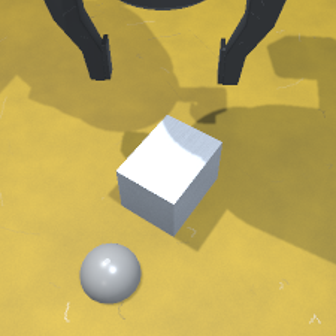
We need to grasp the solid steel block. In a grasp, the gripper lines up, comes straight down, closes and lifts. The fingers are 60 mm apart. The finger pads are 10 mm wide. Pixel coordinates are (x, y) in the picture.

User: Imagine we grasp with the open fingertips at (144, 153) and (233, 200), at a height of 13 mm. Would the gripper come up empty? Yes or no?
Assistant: No
